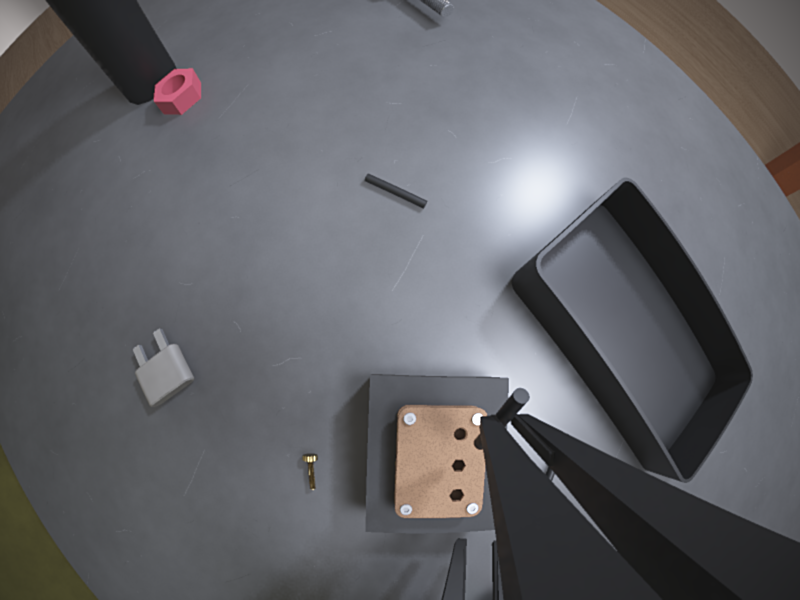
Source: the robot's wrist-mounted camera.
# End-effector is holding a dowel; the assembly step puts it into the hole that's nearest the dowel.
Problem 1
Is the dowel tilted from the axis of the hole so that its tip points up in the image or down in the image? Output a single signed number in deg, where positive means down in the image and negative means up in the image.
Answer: 32
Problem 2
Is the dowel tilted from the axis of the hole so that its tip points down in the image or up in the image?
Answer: down
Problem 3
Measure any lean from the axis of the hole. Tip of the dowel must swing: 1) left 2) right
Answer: 2
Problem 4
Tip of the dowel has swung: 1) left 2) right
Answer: 1
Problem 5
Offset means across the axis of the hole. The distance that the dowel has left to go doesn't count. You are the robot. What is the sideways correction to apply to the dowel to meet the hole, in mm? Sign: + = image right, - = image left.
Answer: -4.1 mm
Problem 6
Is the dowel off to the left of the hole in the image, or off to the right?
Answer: It's off to the right.
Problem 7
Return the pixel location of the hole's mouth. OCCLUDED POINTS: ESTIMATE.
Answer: (460, 434)
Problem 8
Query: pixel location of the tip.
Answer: (480, 443)
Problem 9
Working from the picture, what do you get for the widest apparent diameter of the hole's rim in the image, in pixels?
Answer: 13 px
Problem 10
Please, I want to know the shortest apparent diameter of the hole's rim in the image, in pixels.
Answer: 12 px
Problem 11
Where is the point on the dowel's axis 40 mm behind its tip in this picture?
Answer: (515, 402)
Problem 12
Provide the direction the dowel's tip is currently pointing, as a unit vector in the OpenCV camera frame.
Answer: [-0.13, 0.67, 0.73]
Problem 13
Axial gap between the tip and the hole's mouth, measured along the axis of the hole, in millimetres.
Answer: 23.2 mm
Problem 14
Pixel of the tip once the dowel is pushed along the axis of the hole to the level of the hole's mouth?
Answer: (468, 434)
